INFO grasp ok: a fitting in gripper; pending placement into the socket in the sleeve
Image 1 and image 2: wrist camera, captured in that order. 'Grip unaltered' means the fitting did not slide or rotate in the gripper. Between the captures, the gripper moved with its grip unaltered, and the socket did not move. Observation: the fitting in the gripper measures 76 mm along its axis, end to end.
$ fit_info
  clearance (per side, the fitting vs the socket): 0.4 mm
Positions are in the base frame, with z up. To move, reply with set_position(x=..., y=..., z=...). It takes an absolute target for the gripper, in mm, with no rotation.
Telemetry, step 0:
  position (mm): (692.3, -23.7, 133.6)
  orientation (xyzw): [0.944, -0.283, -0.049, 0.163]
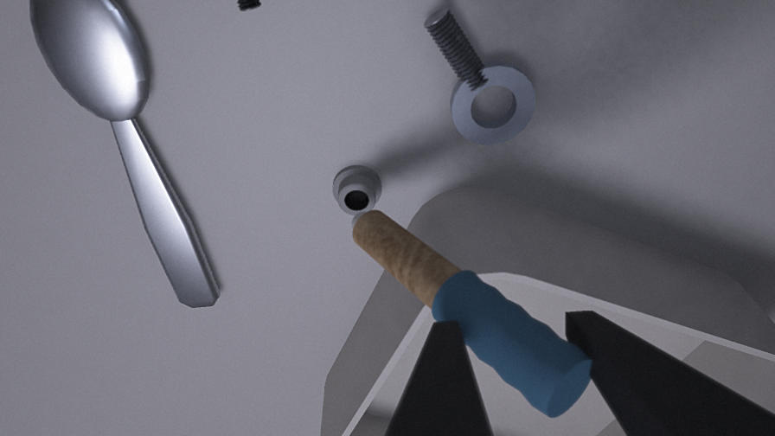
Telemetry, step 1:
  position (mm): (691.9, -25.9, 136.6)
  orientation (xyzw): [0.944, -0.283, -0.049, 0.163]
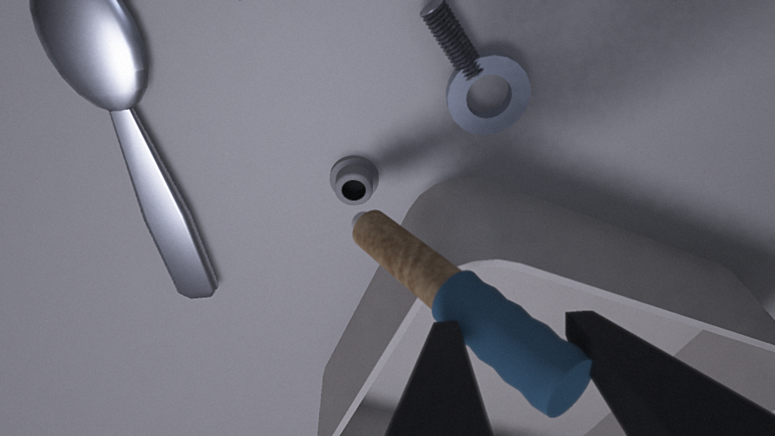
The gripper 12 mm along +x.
set_position(x=703.9, y=-25.9, z=136.6)

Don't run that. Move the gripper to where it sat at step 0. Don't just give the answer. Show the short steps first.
Now at (691.9, -25.9, 136.6)
Move by (0.4, 2.2, -3.0)
x: 691.9 + 0.4 = 692.3
y: -25.9 + 2.2 = -23.7
z: 136.6 - 3.0 = 133.6
=> set_position(x=692.3, y=-23.7, z=133.6)
